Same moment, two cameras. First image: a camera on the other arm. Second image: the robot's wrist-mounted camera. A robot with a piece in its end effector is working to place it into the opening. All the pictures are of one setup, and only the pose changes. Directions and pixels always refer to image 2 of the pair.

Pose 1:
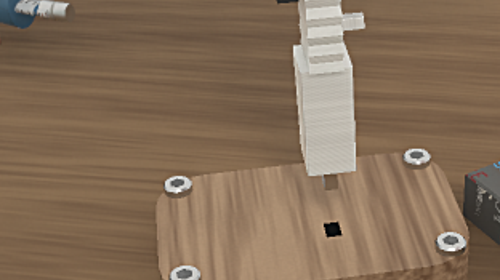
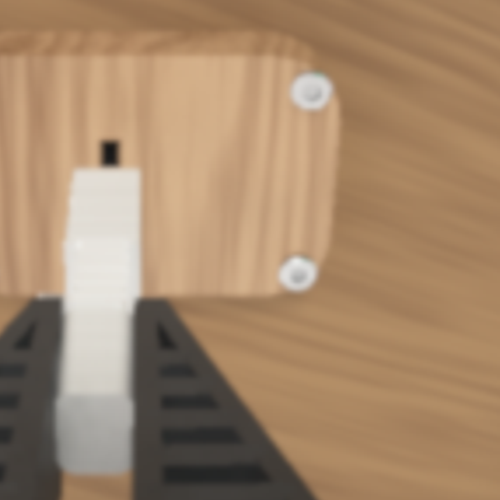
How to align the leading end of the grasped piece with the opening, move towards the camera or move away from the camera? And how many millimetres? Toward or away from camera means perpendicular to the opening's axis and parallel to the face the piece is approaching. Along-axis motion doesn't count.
0.0 mm
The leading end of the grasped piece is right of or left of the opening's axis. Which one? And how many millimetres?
0.0 mm
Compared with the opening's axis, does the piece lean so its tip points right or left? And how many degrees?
0.0°
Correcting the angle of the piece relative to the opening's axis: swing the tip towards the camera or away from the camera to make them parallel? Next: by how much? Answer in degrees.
0.0°
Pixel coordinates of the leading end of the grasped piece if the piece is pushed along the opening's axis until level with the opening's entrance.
x=110, y=153

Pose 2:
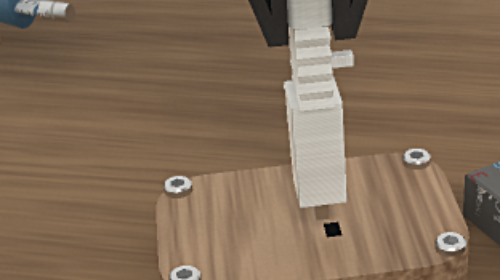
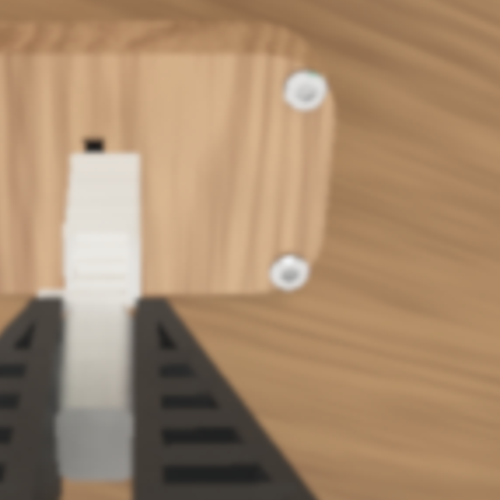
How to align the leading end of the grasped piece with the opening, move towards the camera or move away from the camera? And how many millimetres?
0.6 mm away
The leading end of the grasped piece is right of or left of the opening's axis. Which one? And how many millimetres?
2.3 mm right
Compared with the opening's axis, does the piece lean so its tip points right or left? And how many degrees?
0.1° left
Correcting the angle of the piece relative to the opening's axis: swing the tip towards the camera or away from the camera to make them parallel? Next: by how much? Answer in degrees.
0.0°
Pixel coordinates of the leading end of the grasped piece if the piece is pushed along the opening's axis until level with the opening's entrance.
x=108, y=150

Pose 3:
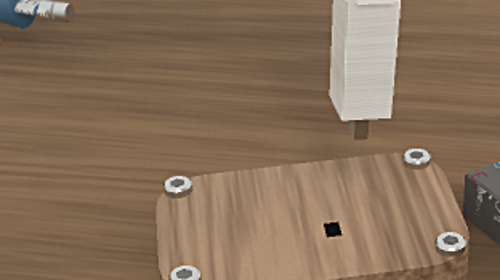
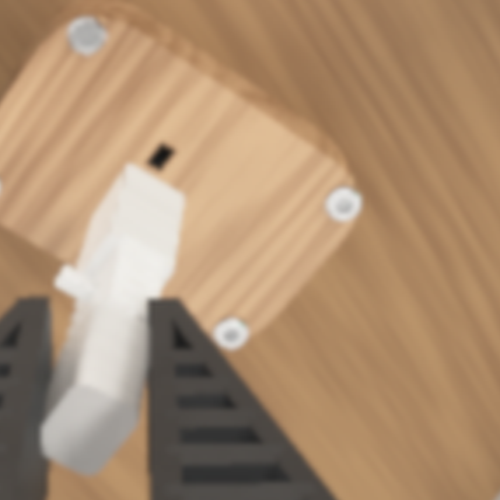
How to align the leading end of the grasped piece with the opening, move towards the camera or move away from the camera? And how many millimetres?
5.8 mm away
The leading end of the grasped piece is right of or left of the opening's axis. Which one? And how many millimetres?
3.4 mm left
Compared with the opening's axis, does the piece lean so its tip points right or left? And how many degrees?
5.9° right
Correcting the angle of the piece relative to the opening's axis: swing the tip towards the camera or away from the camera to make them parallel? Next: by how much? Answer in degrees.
1.2° towards
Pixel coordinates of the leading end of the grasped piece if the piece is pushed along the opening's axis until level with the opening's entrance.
x=141, y=128

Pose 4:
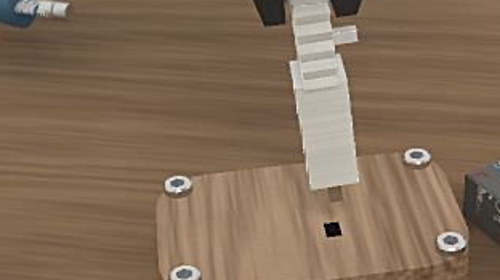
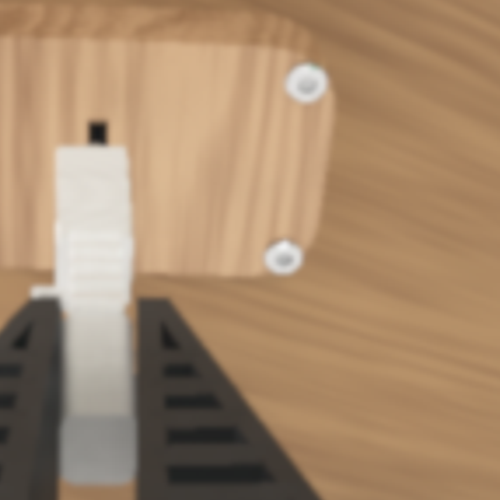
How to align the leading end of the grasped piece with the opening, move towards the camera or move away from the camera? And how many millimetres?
1.8 mm away
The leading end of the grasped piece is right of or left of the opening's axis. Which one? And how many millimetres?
0.9 mm left
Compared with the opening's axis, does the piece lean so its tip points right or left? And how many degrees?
3.9° left
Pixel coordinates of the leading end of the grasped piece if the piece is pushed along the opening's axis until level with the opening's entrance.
x=93, y=125

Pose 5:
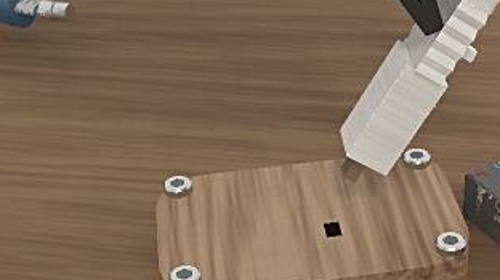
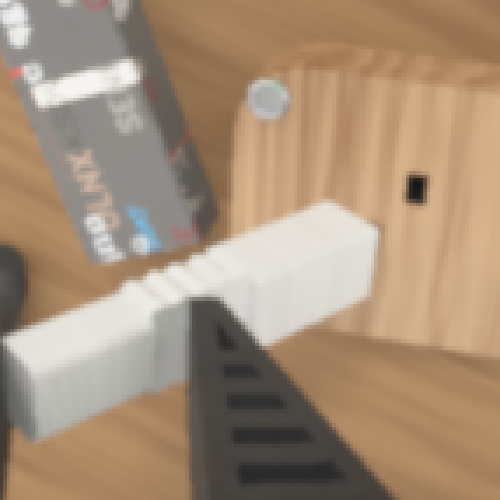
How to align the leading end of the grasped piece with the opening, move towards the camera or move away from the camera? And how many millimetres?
3.3 mm towards
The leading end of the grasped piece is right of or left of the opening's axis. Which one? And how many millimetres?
4.0 mm left
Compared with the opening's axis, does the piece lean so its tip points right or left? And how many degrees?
33.8° right
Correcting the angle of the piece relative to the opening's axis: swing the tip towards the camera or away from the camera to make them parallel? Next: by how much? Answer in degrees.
5.3° away
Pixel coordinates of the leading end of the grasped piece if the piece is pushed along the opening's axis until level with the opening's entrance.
x=386, y=200
